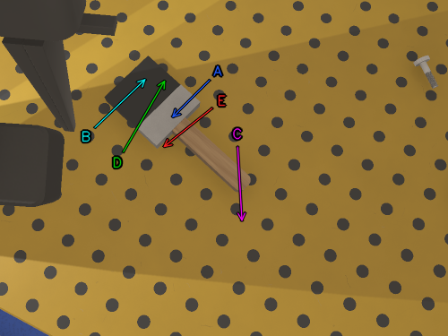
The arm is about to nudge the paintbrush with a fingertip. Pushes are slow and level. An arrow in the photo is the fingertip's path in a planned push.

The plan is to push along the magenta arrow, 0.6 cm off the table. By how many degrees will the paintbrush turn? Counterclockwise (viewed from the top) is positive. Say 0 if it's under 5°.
-10
